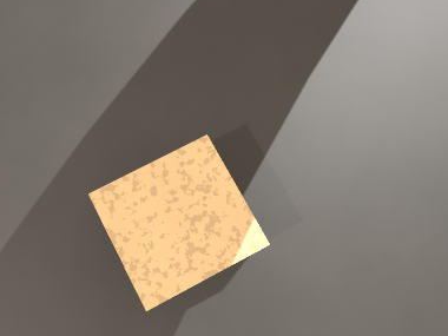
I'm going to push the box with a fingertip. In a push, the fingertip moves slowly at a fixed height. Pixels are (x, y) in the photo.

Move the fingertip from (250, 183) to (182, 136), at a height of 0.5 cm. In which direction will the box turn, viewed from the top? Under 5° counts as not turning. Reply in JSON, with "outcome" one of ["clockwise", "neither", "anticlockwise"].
{"outcome": "anticlockwise"}
